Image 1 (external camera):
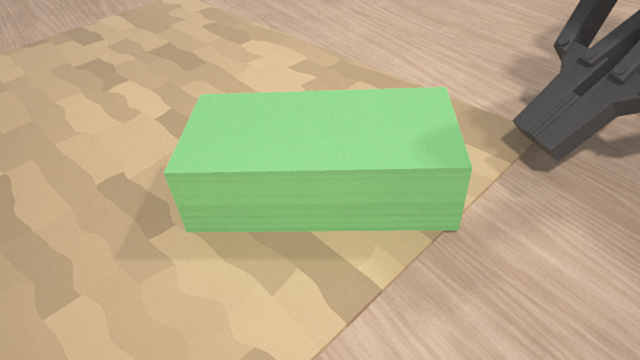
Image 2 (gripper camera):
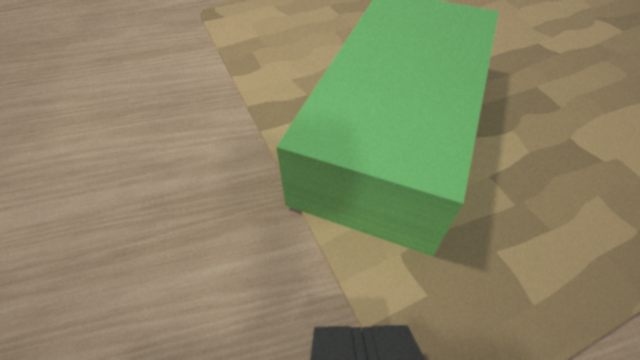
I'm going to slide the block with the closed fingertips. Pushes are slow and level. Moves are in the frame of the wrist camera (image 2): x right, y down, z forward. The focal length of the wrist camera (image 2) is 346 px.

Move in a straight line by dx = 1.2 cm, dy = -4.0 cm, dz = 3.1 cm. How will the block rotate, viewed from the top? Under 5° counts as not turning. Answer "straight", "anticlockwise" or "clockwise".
straight

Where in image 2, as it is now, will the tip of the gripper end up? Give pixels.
[386, 185]

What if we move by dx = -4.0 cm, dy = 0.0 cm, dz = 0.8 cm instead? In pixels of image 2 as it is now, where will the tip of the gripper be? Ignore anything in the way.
[212, 332]

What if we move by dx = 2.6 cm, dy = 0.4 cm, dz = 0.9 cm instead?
[449, 343]
